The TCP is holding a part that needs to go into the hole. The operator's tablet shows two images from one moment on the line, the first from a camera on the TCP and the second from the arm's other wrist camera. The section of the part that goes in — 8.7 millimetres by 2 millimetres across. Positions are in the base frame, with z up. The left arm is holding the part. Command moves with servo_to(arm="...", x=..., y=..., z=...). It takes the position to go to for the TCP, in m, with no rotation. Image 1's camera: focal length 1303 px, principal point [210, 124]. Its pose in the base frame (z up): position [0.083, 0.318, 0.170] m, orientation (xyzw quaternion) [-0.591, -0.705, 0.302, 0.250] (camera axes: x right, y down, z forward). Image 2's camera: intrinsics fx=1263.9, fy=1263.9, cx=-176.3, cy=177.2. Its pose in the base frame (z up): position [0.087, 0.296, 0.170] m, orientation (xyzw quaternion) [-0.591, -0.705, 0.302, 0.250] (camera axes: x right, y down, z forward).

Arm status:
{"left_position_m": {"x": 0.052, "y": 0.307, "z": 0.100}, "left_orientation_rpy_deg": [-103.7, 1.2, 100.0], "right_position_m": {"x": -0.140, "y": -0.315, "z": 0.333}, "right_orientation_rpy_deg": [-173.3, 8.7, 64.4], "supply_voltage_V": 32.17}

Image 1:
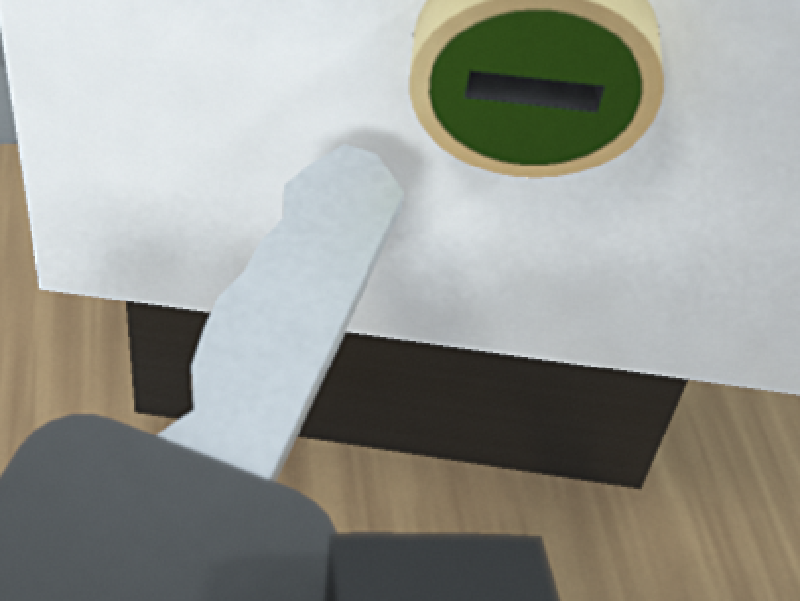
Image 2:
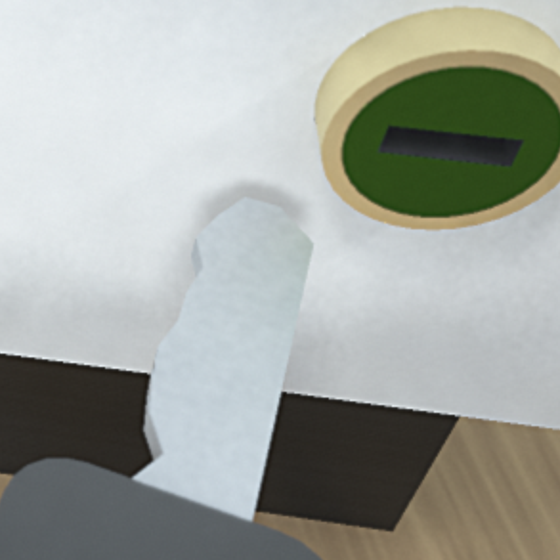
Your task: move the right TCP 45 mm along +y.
servo_to(arm="right", x=-0.140, y=-0.270, z=0.333)
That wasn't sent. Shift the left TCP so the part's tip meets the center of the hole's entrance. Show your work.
Now at {"x": 0.052, "y": 0.307, "z": 0.100}
Move by {"x": 0.000, "y": 0.012, "z": 0.008}
x: 0.052 + 0.000 = 0.052
y: 0.307 + 0.012 = 0.319
z: 0.100 + 0.008 = 0.108
Answer: servo_to(arm="left", x=0.052, y=0.319, z=0.108)
